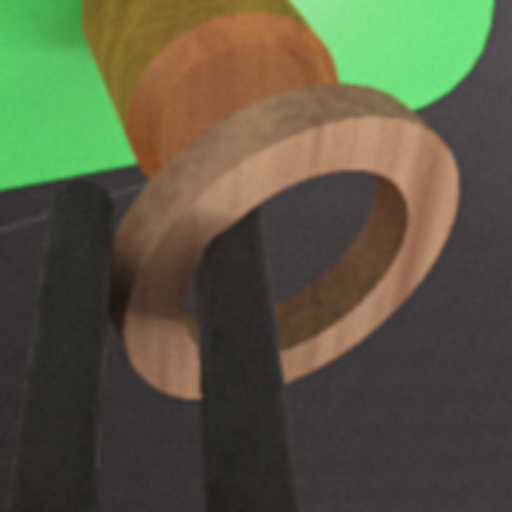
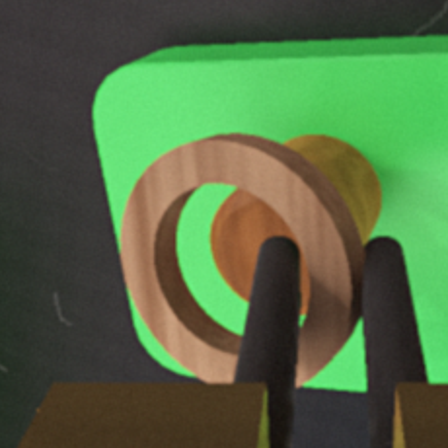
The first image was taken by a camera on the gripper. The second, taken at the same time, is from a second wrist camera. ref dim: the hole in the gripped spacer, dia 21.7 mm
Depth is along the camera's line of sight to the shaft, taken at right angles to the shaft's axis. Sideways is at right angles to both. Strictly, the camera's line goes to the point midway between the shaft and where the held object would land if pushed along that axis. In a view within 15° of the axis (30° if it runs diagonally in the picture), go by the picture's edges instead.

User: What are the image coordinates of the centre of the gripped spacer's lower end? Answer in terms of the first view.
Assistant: [270, 230]
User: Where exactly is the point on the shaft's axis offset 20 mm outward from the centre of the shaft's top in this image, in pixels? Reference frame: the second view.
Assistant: [218, 334]
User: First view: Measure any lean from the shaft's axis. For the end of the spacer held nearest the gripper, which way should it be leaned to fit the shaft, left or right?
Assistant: left
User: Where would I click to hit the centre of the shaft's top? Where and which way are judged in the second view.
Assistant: [274, 257]
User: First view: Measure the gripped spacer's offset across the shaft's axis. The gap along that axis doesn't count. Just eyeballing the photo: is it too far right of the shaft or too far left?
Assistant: It's too far left.
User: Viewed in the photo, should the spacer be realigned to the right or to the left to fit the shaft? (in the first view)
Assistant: Right
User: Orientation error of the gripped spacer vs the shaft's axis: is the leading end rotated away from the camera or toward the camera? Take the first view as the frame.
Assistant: toward
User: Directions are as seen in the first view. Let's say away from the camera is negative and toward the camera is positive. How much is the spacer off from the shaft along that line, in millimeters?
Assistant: -4 mm
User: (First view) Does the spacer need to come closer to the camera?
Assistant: Yes.
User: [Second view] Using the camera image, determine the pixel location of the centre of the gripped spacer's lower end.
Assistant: [249, 258]
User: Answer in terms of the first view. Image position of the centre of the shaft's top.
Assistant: [242, 122]
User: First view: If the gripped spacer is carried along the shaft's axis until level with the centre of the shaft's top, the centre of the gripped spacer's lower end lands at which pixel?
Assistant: [235, 165]
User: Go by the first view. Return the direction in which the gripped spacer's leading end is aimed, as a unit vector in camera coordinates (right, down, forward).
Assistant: [-0.41, -0.58, 0.70]
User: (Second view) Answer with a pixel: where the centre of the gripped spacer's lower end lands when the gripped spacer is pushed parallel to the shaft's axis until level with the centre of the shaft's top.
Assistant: [274, 226]
